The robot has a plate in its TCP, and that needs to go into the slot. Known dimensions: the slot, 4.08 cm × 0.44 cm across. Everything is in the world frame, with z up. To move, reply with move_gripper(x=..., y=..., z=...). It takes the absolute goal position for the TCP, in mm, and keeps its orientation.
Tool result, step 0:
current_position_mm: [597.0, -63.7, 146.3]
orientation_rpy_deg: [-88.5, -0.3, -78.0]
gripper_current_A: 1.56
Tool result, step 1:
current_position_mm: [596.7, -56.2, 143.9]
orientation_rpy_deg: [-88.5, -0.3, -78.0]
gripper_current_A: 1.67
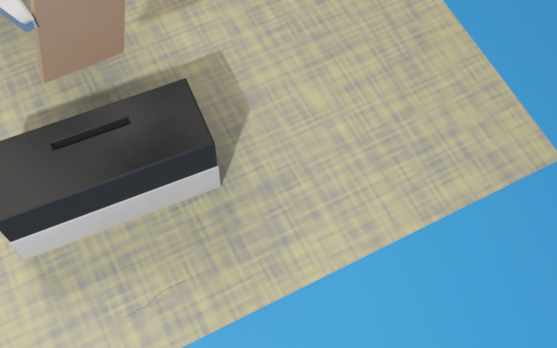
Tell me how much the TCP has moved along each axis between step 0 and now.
[-0.3, 7.5, -2.4]
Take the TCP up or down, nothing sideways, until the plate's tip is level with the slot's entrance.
move_gripper(x=596.7, y=-56.2, z=99.7)
